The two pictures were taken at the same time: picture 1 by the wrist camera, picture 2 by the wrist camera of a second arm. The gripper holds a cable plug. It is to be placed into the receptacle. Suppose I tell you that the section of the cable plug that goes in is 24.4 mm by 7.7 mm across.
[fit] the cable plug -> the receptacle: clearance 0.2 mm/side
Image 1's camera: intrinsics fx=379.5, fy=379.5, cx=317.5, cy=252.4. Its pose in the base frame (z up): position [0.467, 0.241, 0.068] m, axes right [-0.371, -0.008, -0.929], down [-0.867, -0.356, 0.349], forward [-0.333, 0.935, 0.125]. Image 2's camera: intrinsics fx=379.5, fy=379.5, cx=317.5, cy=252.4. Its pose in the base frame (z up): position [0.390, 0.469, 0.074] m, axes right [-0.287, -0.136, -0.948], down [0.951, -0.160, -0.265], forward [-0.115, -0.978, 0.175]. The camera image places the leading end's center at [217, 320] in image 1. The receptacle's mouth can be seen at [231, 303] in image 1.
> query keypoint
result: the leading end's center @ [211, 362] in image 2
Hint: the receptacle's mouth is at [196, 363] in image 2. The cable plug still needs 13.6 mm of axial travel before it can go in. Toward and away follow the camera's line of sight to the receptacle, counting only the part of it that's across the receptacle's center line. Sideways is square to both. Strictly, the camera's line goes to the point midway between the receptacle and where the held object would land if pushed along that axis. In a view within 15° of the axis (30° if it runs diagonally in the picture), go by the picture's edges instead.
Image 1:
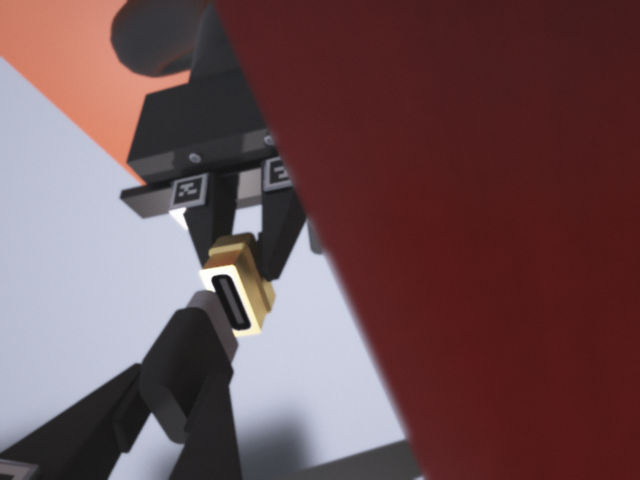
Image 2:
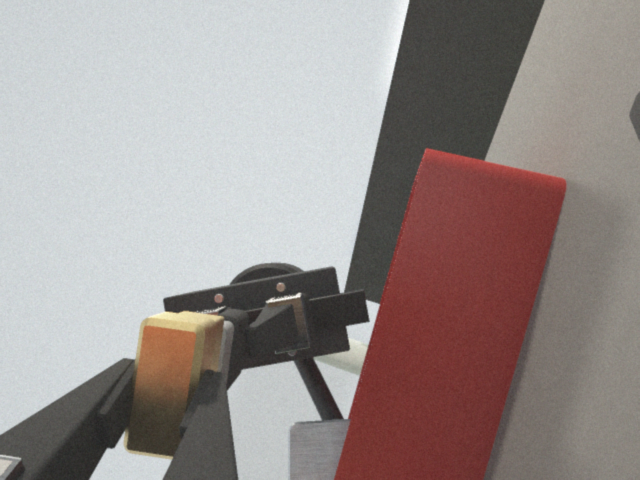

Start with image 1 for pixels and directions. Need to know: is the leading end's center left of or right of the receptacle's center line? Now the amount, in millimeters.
1.6 mm left
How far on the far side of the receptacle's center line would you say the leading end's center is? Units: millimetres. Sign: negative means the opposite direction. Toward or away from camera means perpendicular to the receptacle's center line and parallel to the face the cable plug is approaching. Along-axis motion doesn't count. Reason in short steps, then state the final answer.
Image 1: leading end at [217, 320], receptacle at [231, 303]
Image 2: leading end at [211, 362], receptacle at [196, 363]
Let g be the gap along the axis, d the offset away from image 1's camera, and s the offset to the right in image 1
s ≈ -1.6 mm
In image 1 it looks 6.8 mm out along the axis: 0.65 g + 0.76 d + 0.01 s = 6.8
In image 2 it looks 2.6 mm across the axis (down is positive): -1.0 d + 0.09 s = 2.6
Solving: g = 13.7 mm, d = -2.7 mm
So: -2.7
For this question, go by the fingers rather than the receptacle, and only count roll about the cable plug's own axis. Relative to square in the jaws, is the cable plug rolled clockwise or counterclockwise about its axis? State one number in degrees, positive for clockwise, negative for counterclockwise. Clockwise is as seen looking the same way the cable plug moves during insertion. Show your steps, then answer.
Across its leading end, its midline runs from [206, 322] to [228, 319]
Square in the fingers, that would run from [205, 319] to [229, 322]
So it's rolled about 18° counterclockwise
So: -18
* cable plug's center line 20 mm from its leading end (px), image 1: [193, 368]
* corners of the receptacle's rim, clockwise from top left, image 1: [207, 275], [230, 272], [253, 328], [232, 331]
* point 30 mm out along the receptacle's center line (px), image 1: [200, 367]
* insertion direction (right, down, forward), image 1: [0.09, -0.49, 0.87]
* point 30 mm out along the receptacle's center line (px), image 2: [224, 341]
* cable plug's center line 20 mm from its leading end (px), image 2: [226, 348]
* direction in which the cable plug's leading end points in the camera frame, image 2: [-0.02, -0.02, -1.00]
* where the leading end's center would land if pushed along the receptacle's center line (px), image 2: [197, 374]
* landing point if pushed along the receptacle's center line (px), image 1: [229, 295]
